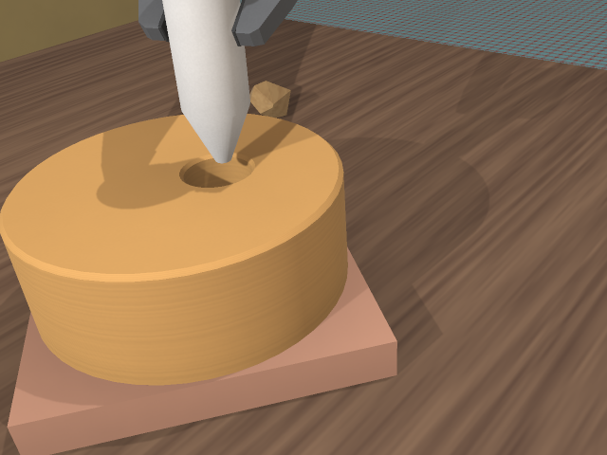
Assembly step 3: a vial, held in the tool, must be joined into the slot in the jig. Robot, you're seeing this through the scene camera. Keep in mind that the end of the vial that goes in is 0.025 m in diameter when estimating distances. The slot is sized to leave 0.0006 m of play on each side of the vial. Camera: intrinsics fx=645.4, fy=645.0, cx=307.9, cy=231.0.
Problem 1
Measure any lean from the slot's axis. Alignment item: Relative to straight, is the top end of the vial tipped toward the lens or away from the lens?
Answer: The top end is tipped 3° toward the lens.
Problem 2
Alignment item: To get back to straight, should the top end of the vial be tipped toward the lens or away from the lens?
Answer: The top end should be tipped 3° away from the lens.
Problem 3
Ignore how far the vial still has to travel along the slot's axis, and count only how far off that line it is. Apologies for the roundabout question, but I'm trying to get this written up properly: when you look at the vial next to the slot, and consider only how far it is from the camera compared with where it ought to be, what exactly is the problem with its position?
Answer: It's too far from the camera
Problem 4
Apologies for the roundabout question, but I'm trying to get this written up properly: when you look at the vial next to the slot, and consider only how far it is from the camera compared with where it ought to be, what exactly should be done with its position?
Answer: Move it closer to the camera
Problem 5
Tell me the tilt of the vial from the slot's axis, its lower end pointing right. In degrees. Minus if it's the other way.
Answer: -1
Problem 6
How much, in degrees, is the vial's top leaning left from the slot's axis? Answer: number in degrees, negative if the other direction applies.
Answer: -1
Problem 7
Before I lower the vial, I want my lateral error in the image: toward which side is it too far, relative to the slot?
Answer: The right.
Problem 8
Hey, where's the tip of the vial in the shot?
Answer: [223, 159]
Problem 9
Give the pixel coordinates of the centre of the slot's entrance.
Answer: [217, 169]
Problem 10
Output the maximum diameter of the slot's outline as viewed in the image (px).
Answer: 69 px
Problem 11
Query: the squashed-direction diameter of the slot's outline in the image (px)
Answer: 30 px
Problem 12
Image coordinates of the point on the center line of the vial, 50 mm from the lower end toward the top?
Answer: [205, 29]
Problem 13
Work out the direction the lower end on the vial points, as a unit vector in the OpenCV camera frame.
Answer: [0.04, 0.81, 0.58]
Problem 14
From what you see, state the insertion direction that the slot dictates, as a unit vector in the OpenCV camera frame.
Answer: [0.07, 0.84, 0.54]
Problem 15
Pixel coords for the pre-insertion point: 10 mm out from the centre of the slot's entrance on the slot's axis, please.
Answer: [213, 145]
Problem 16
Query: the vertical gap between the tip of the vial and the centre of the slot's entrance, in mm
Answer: 3.0 mm
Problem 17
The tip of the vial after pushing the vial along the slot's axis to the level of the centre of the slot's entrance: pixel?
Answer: [224, 166]
